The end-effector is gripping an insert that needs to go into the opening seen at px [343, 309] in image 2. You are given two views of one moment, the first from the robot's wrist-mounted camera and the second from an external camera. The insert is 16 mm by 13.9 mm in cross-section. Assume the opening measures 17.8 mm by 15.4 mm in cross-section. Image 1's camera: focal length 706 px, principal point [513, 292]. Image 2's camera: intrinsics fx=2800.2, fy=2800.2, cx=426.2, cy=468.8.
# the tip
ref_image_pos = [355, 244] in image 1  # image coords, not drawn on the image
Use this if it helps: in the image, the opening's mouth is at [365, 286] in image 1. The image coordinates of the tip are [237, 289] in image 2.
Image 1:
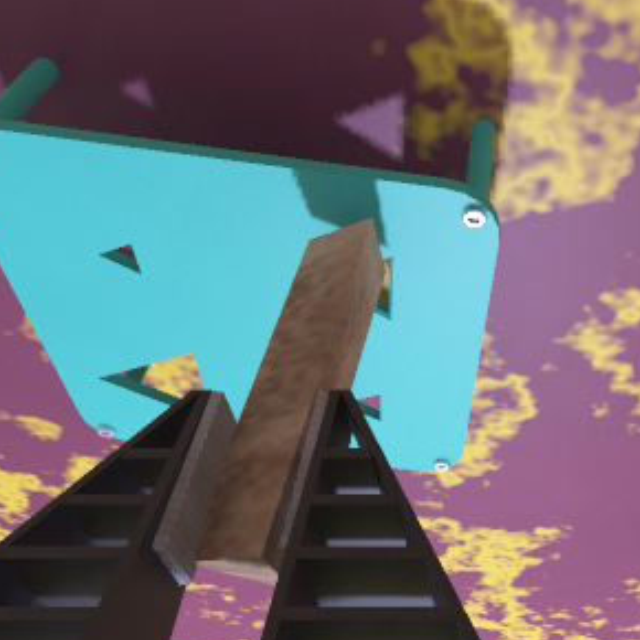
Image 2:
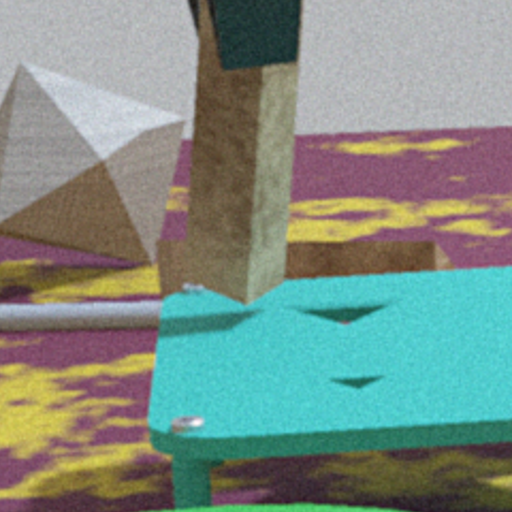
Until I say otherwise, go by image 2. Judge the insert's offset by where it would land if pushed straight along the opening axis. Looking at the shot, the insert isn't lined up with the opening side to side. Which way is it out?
Left
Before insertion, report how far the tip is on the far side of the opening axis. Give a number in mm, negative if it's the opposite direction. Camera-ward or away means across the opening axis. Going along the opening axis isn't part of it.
-0.9
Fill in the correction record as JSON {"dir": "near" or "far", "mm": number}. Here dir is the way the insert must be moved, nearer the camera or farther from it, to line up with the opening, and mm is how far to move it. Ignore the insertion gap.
{"dir": "far", "mm": 0.9}
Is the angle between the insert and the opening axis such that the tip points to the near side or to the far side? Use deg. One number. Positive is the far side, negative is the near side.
4
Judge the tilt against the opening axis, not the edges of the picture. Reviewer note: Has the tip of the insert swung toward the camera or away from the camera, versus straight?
The tip has swung 4° away from the camera.
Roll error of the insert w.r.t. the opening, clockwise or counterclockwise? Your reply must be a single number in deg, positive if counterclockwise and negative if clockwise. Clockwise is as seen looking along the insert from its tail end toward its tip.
8
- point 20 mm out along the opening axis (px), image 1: [346, 360]
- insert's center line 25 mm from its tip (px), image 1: [318, 354]
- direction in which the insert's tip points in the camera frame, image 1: [0.12, -0.79, 0.60]
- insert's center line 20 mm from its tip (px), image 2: [246, 164]
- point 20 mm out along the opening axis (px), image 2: [336, 184]
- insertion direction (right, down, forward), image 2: [0.05, 0.96, 0.26]
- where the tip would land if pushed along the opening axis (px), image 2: [239, 317]
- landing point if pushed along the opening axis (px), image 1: [360, 228]
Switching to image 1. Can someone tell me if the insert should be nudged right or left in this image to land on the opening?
It should be nudged right.
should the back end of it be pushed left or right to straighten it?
right
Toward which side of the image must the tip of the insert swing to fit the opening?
Left
